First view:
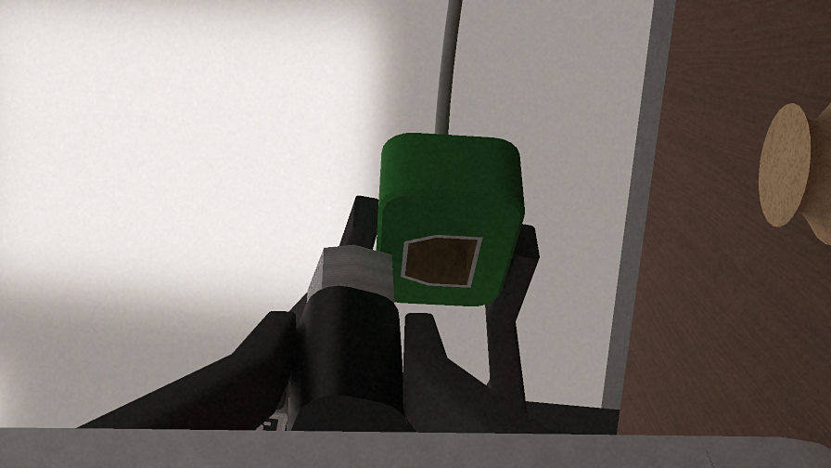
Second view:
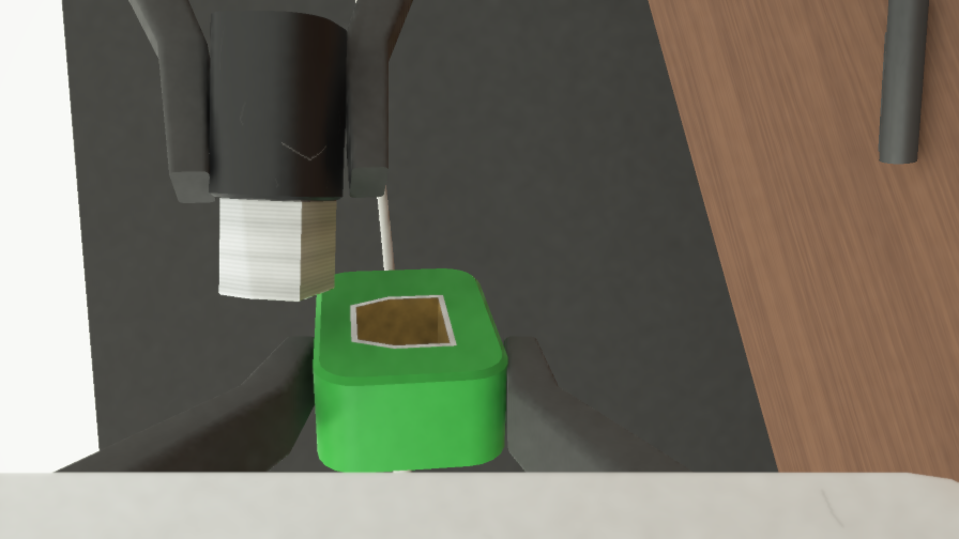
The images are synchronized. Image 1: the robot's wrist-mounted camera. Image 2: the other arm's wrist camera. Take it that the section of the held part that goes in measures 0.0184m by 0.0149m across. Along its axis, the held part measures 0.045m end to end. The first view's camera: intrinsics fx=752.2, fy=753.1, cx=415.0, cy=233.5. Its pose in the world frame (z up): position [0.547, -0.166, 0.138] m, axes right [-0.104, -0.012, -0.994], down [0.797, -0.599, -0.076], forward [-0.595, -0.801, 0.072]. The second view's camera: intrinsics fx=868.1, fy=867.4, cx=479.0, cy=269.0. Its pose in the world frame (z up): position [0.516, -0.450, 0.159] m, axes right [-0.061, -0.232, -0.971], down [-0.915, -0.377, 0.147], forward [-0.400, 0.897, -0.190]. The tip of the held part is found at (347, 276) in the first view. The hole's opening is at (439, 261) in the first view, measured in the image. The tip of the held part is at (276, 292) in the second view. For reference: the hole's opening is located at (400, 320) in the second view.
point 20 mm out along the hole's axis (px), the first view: (439, 336)
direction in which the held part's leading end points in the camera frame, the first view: [-0.06, -0.60, 0.80]
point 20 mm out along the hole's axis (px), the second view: (399, 214)
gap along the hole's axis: 6.0 mm
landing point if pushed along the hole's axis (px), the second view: (278, 323)
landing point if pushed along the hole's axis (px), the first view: (349, 254)

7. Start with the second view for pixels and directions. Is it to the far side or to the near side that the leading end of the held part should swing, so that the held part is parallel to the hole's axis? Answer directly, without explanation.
far side

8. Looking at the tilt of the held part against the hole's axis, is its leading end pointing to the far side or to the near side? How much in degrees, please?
16.5° to the near side

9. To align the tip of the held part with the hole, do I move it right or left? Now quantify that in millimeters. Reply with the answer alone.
21.3 mm right

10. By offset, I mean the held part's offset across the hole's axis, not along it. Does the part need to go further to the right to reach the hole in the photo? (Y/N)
Y

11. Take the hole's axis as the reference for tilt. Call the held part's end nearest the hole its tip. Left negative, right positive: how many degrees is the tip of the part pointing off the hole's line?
-3.6°

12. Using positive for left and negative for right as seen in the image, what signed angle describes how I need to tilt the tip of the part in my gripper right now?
-3.6°

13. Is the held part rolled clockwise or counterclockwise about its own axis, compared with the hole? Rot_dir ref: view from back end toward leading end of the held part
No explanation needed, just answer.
clockwise

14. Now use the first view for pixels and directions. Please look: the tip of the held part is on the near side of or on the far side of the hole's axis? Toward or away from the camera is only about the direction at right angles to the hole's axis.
near side

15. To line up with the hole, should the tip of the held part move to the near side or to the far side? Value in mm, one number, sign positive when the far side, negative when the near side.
+1.5
